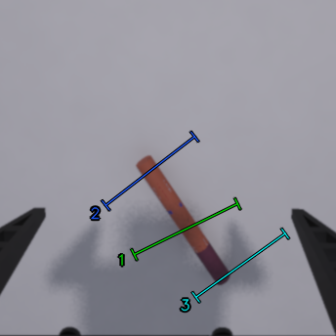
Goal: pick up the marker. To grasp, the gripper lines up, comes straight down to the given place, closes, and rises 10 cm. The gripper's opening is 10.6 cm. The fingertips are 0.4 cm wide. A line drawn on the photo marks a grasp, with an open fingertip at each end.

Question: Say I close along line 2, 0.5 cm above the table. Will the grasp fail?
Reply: No
